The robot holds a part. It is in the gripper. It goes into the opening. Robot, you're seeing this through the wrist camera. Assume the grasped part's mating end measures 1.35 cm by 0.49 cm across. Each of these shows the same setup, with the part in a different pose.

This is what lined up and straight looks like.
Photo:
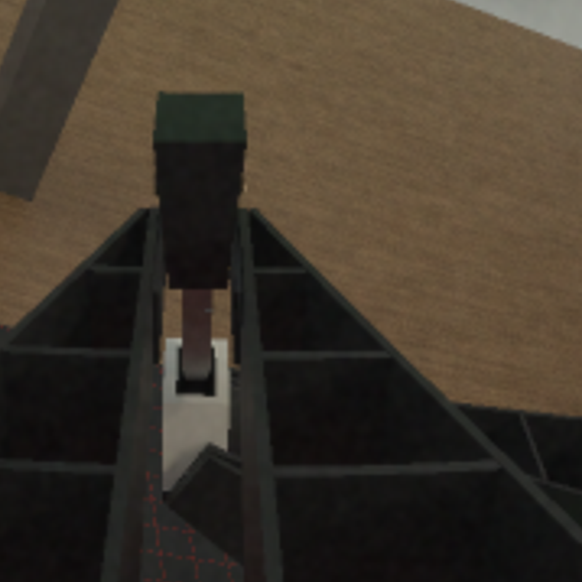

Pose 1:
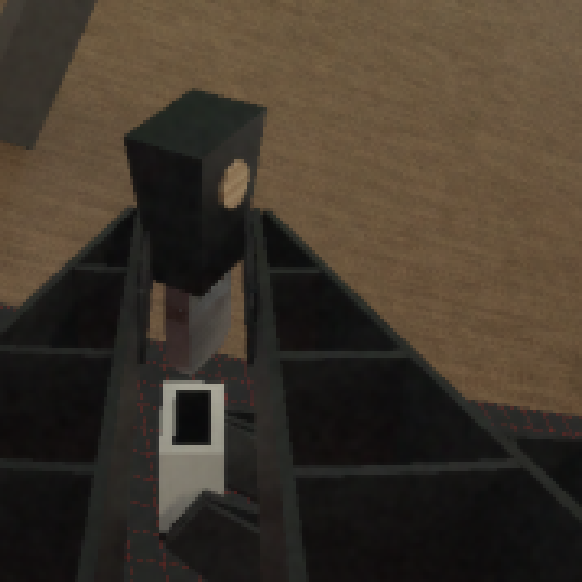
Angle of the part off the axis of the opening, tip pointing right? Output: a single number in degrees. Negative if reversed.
+1.2
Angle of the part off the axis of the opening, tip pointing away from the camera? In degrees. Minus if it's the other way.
+0.9
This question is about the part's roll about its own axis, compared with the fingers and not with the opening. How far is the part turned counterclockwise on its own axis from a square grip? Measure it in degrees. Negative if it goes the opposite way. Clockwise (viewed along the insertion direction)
-31.4
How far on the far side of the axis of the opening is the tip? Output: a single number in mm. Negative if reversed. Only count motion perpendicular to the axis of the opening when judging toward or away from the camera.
+3.1
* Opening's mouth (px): (192, 416)

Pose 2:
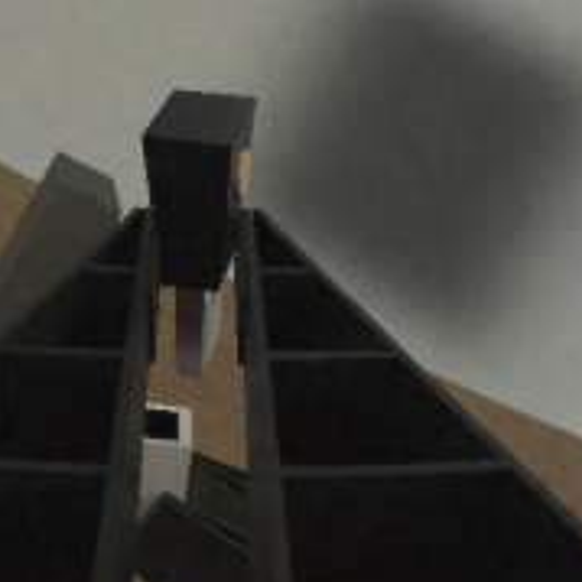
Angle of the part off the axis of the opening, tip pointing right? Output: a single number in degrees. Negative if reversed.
+5.4
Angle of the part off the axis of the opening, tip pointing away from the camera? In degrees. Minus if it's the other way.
+18.0
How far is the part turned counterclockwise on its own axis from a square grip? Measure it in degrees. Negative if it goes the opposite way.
-12.9
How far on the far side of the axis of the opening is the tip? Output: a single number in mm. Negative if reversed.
+1.2
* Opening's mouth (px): (159, 423)
